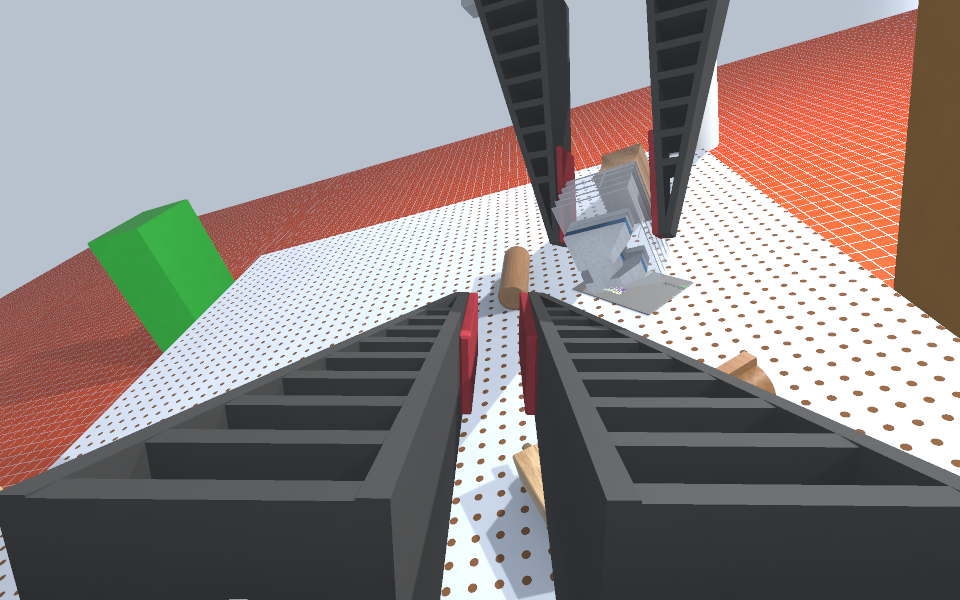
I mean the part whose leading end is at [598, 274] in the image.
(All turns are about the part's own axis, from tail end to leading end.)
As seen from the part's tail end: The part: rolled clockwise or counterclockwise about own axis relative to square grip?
Clockwise
